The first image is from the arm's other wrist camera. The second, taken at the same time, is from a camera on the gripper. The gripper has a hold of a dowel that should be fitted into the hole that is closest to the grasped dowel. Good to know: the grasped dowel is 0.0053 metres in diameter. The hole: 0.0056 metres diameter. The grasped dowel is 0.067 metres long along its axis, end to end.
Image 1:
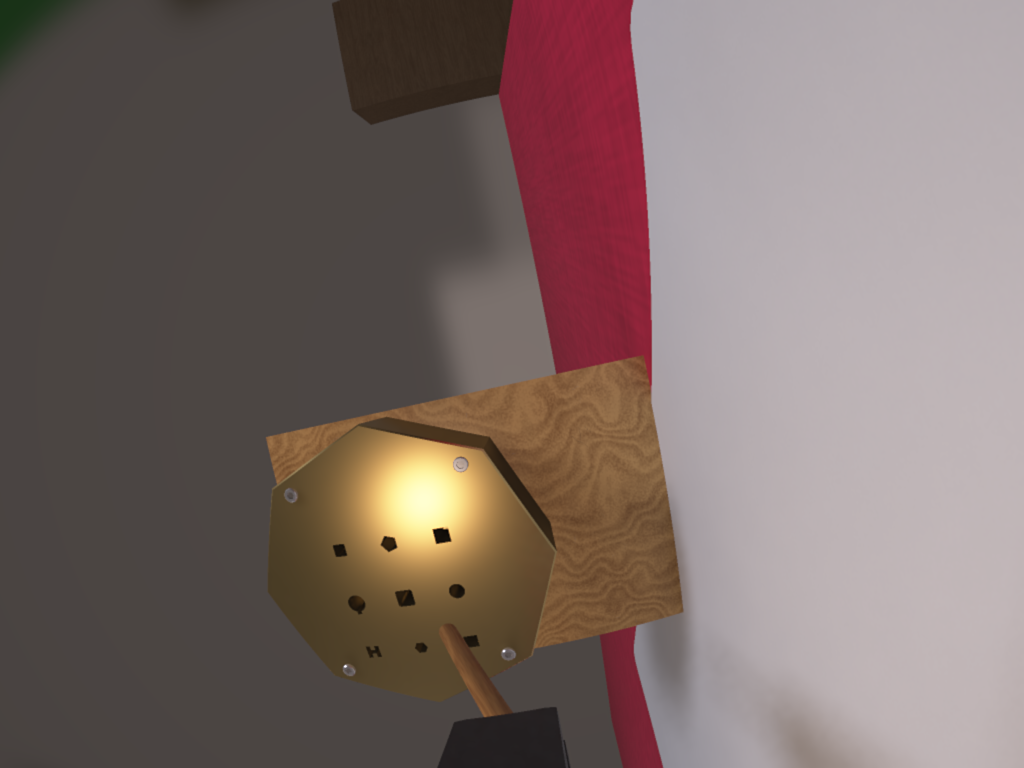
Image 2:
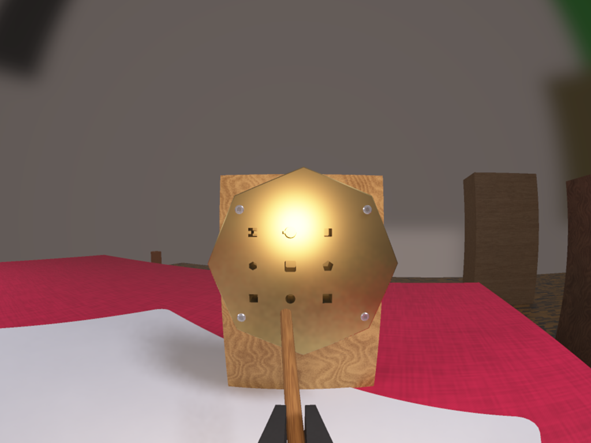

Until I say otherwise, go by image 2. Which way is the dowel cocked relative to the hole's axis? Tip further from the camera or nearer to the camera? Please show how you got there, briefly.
Tip at [285, 312]
50 mm back along its center line: [292, 404]
If it were straight, that would be at [279, 364]
The difference has a component of 44.1 px further from the camera
At about 2.54 px/mm, that's 44.1 / 2.54 = 17.4 mm
Its back end leans asin(17.4 / 50) = 20° that way, so its tip points nearer to the camera
Answer: Nearer
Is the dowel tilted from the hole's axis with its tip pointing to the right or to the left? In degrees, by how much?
6 degrees left
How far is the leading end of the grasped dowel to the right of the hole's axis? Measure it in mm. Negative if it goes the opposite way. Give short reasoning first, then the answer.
Tip at [285, 312], hole at [290, 298]
Gap along the axis ≈ 24.8 mm
Pushed straight in, it lands at [287, 298]
Its miss has a component of 3.1 px to the left
Scale that way ≈ 1.81 px/mm
Offset = 3.1 / 1.81 = 1.7 mm
Answer: -1.7
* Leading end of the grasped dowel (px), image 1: [447, 631]
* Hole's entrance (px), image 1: [456, 591]
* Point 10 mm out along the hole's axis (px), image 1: [453, 604]
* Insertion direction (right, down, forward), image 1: [0.01, 0.00, 1.00]
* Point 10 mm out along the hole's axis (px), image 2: [290, 303]
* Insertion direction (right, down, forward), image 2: [0.00, 0.01, 1.00]
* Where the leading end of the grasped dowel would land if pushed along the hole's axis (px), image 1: [458, 595]
